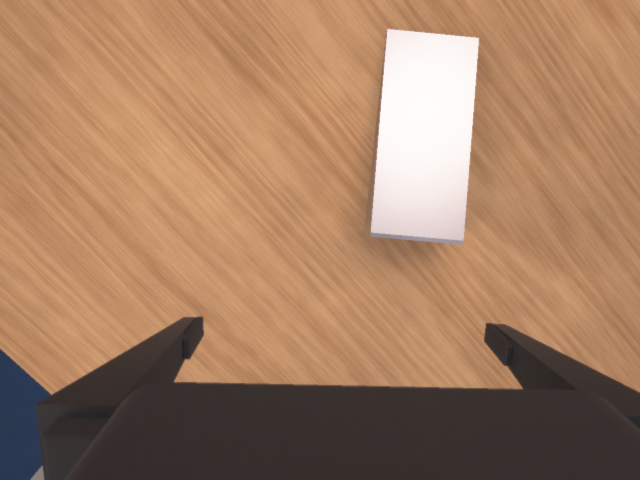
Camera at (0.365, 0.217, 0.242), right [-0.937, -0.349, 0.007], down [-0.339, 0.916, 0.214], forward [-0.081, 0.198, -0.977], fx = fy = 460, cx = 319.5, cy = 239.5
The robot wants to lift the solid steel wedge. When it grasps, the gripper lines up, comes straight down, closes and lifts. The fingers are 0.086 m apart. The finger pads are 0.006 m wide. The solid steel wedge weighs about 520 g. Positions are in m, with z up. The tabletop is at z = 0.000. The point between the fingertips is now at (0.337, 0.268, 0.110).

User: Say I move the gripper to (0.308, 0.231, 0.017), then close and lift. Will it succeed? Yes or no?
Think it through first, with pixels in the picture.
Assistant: Open fingertips: (327, 205) and (501, 210)
Their height above the table: 0.017 m
Way in: clear.
The fingers overlap it by 0.008 m from their tips.
Width at the pads: 0.044 m
Once gripped, the pads press on it head-on.
Weight: about 520 g
Center of mass: (418, 163), 0.022 m horizontally from the middle of where it's gripped
The pads can hold that.
Answer: Yes
